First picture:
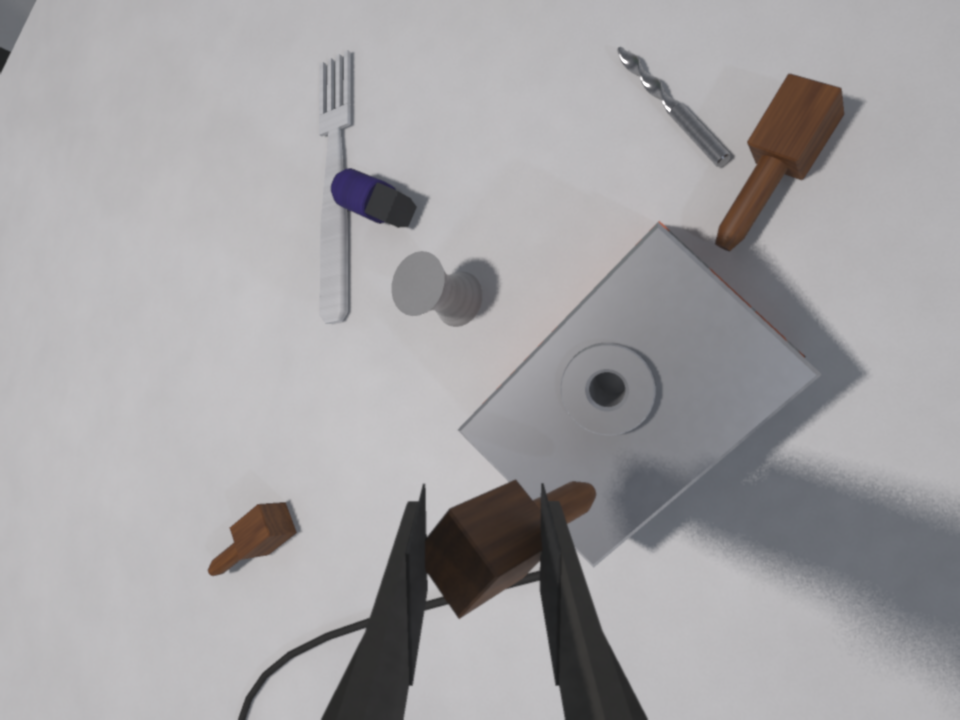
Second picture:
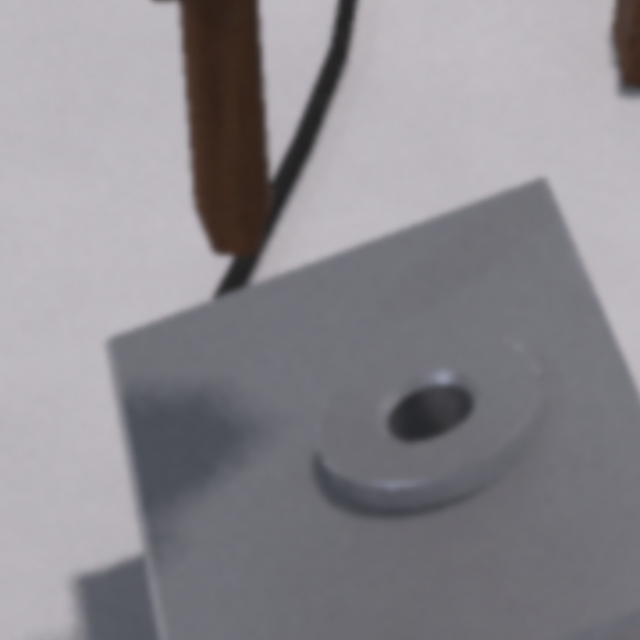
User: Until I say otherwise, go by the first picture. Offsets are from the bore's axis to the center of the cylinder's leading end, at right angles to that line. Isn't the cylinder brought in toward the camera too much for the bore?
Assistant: No

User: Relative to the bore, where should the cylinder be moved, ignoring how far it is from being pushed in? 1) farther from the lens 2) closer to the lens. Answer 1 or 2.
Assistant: 2

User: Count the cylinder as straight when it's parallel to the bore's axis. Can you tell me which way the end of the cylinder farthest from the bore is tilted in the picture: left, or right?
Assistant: Left

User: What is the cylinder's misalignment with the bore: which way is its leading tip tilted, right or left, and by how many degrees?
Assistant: Right, 22 degrees

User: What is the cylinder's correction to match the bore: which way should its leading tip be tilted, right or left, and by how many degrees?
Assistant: Left, 22 degrees

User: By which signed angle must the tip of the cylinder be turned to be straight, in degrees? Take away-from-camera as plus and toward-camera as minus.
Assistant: +8°

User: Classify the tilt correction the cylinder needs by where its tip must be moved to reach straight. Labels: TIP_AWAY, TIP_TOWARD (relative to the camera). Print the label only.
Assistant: TIP_AWAY
